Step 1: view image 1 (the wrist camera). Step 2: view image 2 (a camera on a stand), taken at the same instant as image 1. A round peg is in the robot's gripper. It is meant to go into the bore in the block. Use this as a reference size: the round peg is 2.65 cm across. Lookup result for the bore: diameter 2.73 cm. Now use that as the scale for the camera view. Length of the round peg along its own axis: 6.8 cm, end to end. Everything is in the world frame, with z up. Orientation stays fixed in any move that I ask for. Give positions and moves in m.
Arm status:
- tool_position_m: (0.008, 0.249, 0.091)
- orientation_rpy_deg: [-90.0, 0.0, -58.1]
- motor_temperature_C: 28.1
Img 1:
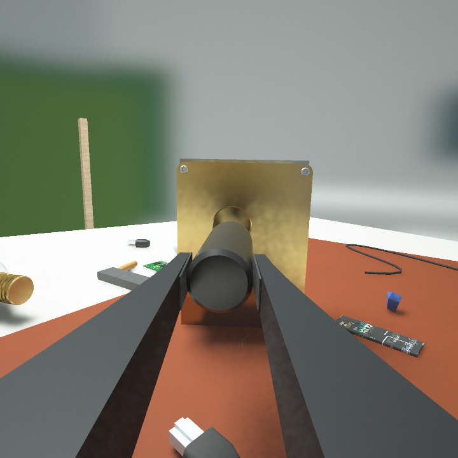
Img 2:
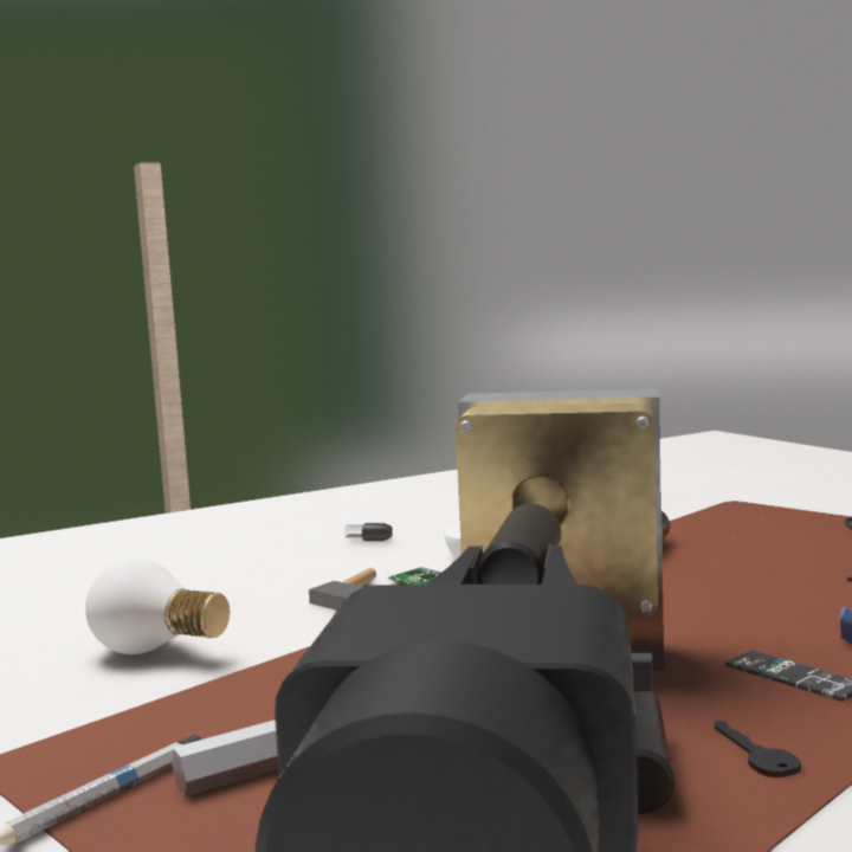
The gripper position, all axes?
(0.008, 0.249, 0.091)

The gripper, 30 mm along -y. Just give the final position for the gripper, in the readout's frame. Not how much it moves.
(0.008, 0.219, 0.091)
